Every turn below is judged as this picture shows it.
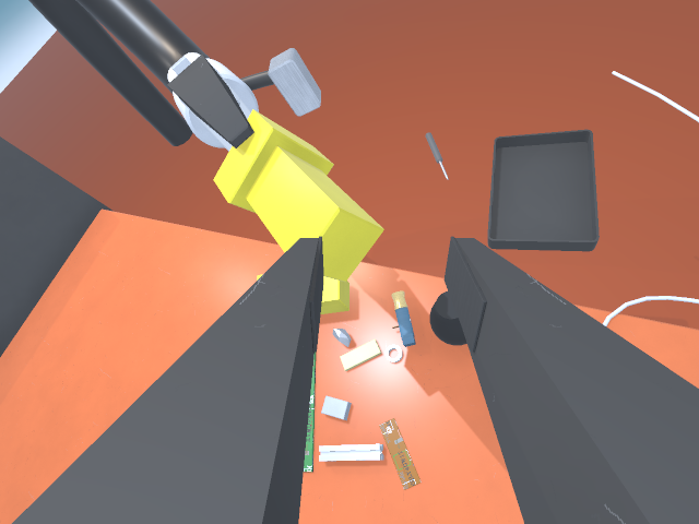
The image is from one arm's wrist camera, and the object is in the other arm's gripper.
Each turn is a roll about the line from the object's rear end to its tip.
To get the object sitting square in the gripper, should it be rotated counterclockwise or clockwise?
clockwise
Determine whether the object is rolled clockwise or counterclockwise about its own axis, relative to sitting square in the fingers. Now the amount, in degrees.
counterclockwise, 20 degrees
